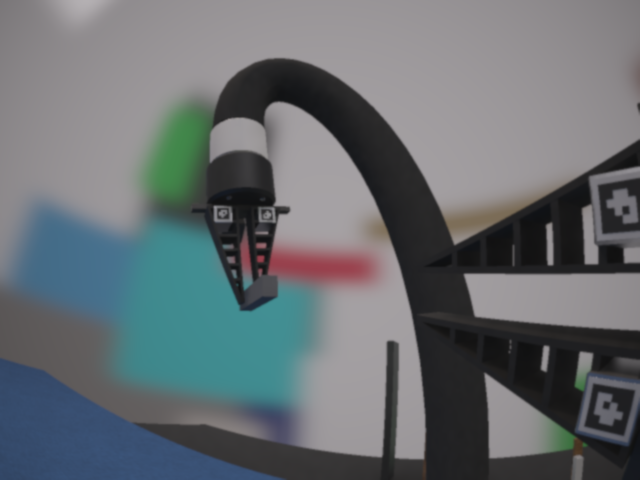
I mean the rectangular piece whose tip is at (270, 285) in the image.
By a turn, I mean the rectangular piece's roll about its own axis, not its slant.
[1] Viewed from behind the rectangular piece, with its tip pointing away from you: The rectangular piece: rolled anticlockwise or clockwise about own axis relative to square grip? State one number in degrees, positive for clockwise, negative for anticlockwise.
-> -6
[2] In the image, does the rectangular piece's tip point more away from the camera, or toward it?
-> Toward
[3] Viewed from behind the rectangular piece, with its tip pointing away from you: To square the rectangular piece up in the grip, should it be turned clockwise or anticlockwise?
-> Clockwise
